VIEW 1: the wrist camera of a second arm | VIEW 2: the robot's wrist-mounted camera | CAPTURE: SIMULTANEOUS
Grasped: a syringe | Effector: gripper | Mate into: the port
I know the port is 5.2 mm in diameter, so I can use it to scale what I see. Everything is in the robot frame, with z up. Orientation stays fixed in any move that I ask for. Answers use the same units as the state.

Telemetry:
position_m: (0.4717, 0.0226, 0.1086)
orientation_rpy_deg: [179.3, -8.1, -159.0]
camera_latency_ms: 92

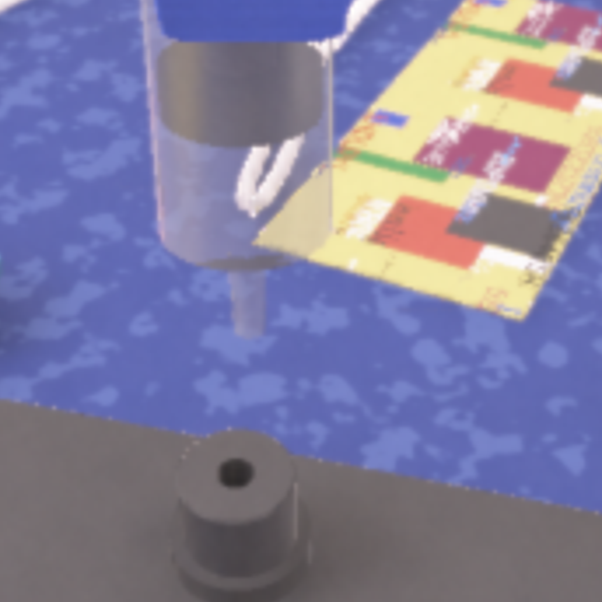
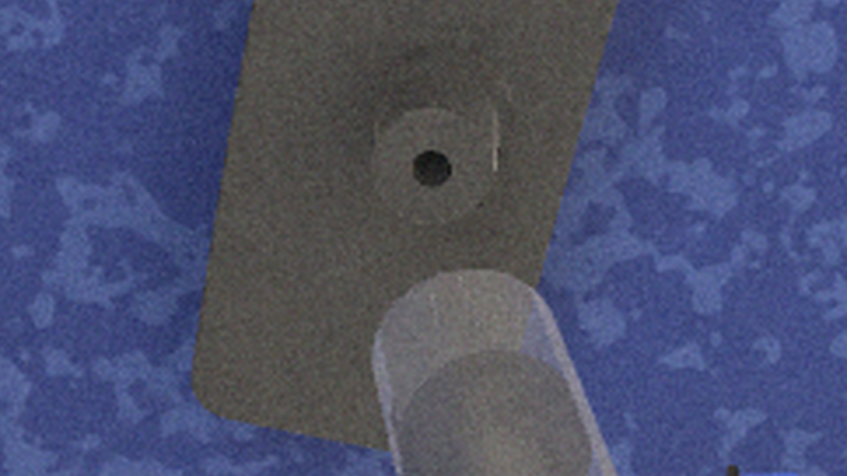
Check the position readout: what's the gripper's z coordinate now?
0.1086
